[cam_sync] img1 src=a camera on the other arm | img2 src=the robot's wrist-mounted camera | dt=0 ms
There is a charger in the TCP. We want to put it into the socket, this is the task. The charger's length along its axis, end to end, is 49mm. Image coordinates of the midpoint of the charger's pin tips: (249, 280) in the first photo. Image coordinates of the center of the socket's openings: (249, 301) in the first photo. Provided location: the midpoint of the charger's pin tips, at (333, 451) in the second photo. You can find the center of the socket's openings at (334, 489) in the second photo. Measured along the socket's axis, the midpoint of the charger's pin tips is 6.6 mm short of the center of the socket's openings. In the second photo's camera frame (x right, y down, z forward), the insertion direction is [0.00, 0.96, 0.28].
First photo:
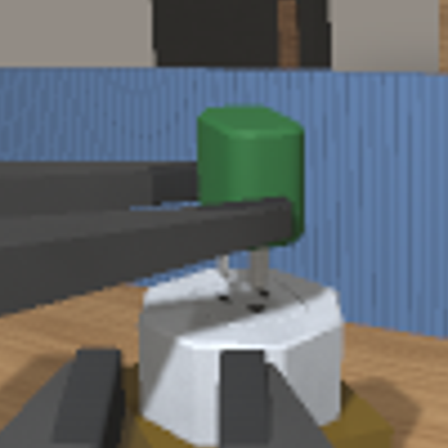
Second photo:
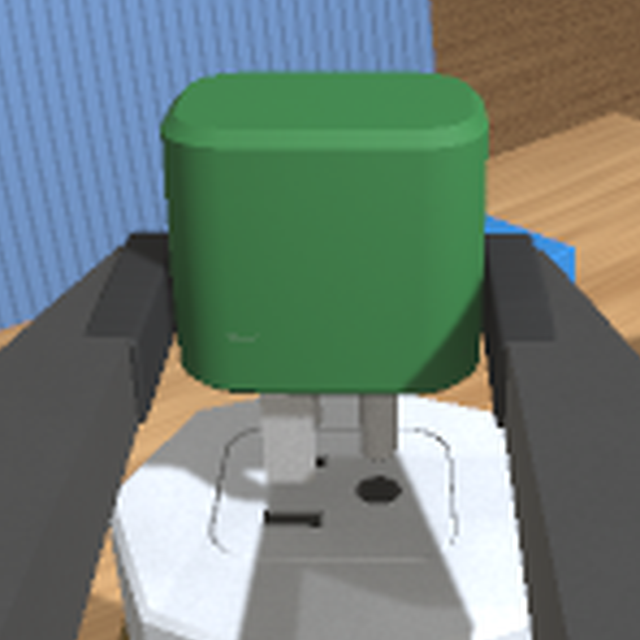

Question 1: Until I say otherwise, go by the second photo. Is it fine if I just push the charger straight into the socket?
Yes. It's lined up and straight, so slide it straight in.
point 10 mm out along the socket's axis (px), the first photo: (249, 269)
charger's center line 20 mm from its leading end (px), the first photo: (249, 216)
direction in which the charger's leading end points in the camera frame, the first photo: [0.01, 0.96, 0.27]
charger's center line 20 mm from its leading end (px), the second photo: (330, 322)
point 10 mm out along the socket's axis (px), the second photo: (332, 430)
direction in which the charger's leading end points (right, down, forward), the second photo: [0.00, 0.96, 0.28]
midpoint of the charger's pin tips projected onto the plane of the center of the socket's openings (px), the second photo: (335, 489)
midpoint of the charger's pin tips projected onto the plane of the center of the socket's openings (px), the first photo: (249, 301)
